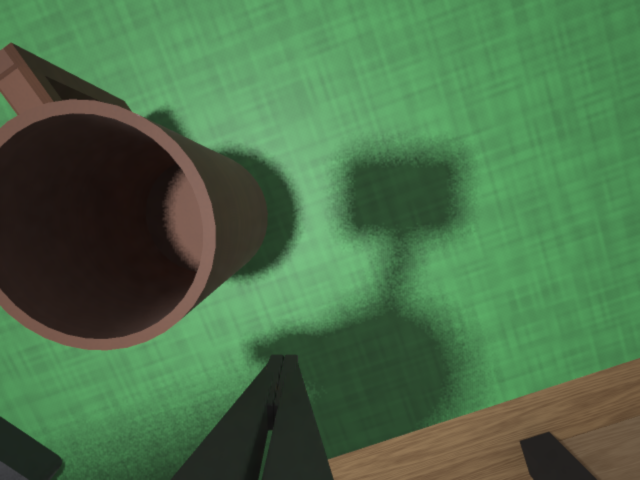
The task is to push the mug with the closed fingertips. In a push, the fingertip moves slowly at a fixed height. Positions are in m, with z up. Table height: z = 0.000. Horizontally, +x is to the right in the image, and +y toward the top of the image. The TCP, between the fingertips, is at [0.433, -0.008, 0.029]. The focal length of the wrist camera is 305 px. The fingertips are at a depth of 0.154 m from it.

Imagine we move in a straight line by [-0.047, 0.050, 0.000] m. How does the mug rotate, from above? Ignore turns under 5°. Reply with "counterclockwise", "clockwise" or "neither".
clockwise
